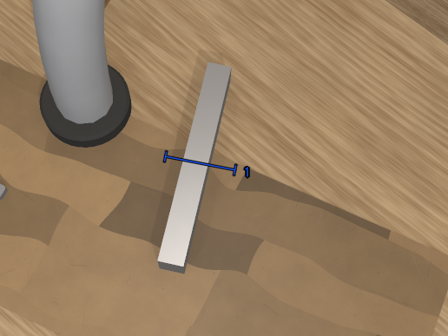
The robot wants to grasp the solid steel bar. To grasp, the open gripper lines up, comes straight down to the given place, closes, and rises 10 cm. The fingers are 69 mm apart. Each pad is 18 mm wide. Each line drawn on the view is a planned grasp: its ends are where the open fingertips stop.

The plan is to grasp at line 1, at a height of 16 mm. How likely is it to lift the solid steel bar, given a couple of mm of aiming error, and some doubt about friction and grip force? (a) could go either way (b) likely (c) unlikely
b
